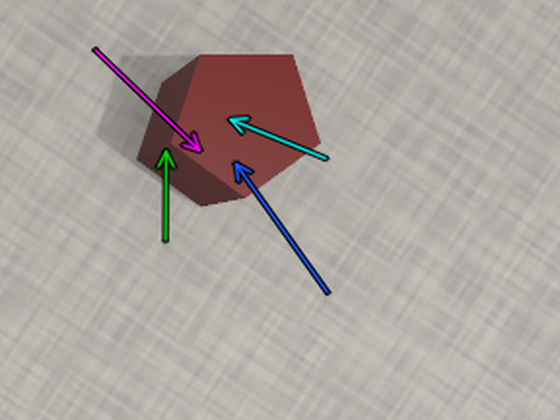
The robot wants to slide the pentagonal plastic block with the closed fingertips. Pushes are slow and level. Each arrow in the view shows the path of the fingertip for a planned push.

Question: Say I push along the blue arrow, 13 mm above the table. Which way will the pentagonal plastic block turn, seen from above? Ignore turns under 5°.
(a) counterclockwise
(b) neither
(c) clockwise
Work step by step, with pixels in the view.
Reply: The push goes from [327, 292] to [235, 163].
In the view, it goes mostly up.
The center of mass is at [222, 129]. Projected to the push's height, it's at [215, 132].
The push's line passes through the center of mass.
Pushing up, through the center of mass, slides it with almost no turn.
Answer: b
